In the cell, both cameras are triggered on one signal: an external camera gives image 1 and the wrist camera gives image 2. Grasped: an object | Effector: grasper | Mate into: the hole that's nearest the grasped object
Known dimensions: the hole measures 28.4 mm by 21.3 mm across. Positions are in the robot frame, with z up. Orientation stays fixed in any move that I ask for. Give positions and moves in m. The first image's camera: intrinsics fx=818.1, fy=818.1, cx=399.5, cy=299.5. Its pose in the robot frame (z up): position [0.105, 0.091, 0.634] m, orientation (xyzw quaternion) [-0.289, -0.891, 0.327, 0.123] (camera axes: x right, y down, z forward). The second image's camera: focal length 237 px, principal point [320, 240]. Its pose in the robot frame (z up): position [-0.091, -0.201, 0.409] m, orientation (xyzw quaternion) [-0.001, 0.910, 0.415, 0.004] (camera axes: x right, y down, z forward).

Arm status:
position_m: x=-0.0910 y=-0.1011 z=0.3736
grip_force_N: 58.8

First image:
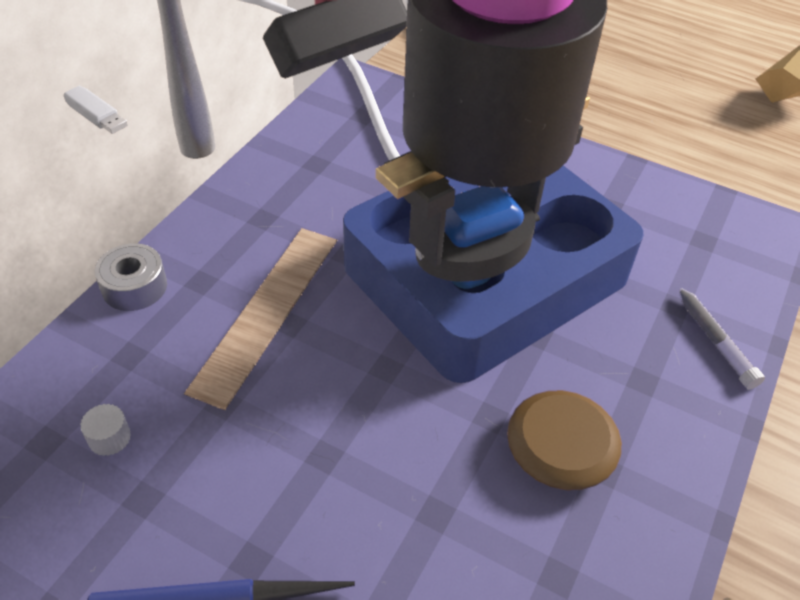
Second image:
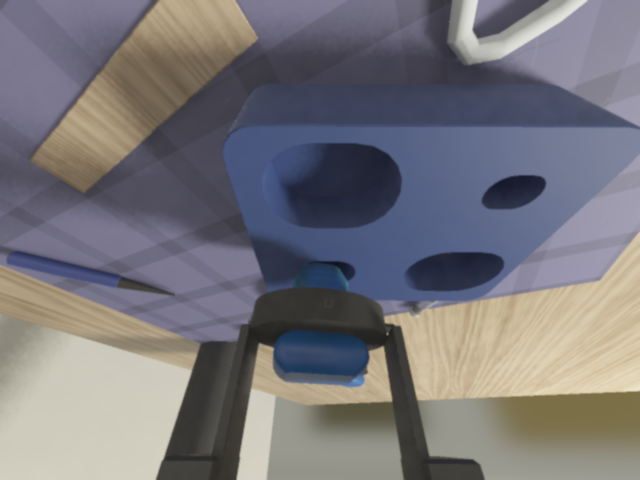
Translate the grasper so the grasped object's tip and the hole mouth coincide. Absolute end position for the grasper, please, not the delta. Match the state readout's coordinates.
x=-0.0947 y=-0.0999 z=0.3733
